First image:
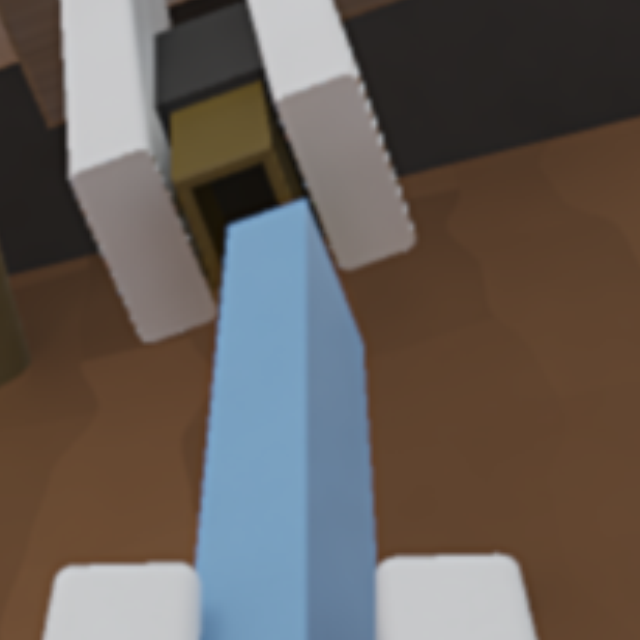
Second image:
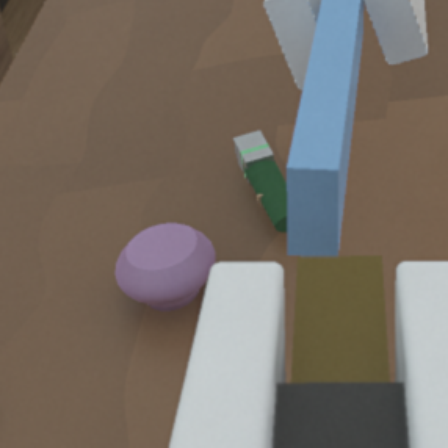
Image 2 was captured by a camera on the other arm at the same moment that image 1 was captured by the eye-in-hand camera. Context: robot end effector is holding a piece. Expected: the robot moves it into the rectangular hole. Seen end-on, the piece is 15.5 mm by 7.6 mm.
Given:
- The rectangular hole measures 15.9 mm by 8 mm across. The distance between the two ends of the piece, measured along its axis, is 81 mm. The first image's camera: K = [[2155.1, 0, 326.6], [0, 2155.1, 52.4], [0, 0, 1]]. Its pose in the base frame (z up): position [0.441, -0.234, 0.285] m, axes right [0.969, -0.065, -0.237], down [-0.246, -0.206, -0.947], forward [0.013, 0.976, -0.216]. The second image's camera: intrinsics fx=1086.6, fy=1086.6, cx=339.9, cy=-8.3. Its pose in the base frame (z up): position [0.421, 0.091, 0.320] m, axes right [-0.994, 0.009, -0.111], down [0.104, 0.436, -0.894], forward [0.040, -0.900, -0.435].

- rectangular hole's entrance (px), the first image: (253, 242)
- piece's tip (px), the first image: (296, 285)
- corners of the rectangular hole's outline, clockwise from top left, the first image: (189, 188), (263, 161), (315, 296), (243, 323)
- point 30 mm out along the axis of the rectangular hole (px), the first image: (267, 354)
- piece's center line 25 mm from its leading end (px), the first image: (295, 399)
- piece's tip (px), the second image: (312, 213)
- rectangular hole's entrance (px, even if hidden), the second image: (340, 312)
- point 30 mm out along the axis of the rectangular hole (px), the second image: (339, 186)
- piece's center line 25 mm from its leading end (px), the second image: (326, 128)
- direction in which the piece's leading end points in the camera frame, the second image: [-0.07, 0.39, -0.92]
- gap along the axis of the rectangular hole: 20.3 mm
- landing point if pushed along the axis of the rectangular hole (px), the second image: (309, 302)
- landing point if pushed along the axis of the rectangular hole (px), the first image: (284, 215)
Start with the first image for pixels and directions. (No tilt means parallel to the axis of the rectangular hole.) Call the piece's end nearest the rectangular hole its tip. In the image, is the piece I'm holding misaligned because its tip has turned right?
Yes
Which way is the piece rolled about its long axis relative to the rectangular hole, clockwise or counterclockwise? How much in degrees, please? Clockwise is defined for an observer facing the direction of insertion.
0.8 degrees counterclockwise
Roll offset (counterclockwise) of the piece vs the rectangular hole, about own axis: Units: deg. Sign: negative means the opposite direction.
0.8
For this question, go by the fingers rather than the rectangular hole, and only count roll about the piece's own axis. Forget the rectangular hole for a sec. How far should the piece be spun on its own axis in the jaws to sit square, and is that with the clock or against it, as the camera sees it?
19.6 degrees with the clock
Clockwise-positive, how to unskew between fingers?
+19.6°
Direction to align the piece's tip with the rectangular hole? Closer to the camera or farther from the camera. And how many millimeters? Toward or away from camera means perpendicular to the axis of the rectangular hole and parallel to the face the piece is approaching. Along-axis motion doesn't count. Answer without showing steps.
2.4 mm farther
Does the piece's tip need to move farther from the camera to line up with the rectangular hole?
yes
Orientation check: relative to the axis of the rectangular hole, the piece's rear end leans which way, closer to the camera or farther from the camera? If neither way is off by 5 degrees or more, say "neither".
neither
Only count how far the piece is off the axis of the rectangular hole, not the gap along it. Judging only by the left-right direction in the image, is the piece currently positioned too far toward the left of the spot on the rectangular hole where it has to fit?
No
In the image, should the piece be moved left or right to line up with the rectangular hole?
Left
